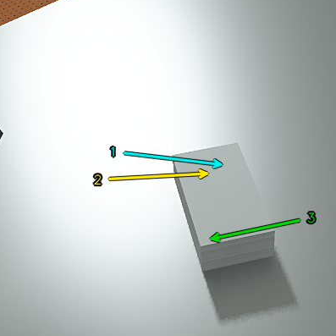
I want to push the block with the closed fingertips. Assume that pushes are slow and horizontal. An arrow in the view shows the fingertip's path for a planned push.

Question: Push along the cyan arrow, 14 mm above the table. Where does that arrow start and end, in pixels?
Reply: From (124, 153) to (220, 164)

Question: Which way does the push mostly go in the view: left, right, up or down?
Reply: right

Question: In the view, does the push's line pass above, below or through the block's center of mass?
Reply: Above it

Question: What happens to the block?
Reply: It slides, and turns clockwise by about 25° (seen from above).
